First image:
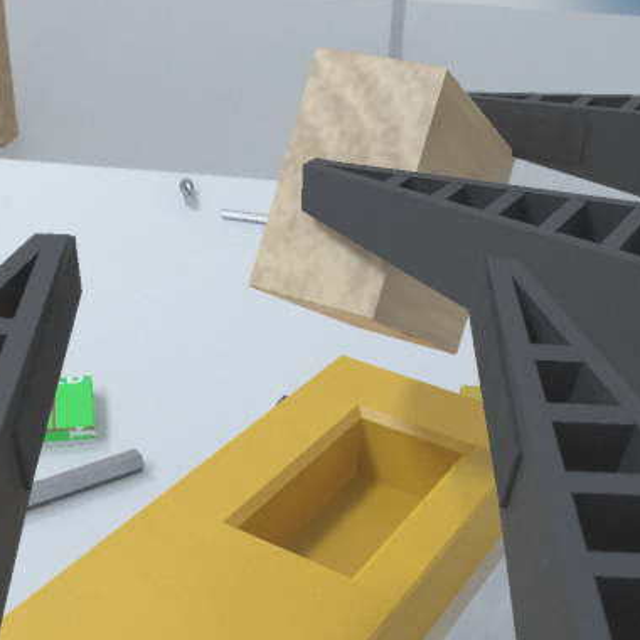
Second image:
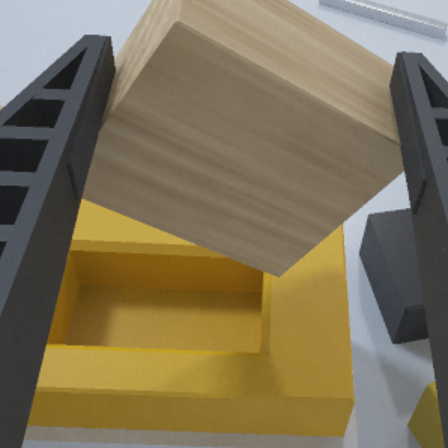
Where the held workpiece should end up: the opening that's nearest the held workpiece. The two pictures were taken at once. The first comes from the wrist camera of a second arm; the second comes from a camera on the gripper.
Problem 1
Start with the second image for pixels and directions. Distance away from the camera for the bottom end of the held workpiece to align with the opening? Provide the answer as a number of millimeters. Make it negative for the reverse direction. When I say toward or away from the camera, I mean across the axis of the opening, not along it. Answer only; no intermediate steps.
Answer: -3.9
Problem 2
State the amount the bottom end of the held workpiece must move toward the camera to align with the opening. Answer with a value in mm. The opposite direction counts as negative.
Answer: 3.9
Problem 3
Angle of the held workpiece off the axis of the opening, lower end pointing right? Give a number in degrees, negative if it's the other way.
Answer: -31
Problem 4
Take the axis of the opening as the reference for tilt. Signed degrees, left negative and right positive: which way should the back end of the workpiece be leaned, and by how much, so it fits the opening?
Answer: -31°
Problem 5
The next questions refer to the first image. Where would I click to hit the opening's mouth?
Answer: [357, 481]
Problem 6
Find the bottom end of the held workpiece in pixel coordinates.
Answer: [361, 323]
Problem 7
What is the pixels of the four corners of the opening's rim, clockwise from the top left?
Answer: [236, 520], [361, 410], [465, 446], [352, 570]
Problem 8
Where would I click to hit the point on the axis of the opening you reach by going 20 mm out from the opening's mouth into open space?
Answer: [364, 401]
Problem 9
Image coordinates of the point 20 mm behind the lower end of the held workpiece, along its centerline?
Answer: [389, 228]
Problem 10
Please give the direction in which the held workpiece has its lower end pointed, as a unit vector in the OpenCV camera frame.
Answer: [-0.28, 0.96, 0.05]
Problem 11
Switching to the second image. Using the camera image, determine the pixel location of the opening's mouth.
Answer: [160, 294]
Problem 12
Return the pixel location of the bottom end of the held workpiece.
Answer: [182, 190]
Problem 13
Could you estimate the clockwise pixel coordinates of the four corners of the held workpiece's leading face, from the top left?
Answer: [88, 104], [275, 191], [276, 276], [61, 190]
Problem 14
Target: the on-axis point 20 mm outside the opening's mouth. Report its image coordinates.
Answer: [154, 245]
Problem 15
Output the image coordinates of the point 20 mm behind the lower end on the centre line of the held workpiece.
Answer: [231, 135]
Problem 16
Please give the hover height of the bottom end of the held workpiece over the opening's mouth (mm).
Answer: 33.2
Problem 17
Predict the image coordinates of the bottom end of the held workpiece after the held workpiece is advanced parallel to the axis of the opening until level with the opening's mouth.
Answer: [188, 277]
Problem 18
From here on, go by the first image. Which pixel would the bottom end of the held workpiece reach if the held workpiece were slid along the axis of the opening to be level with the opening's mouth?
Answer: [350, 459]
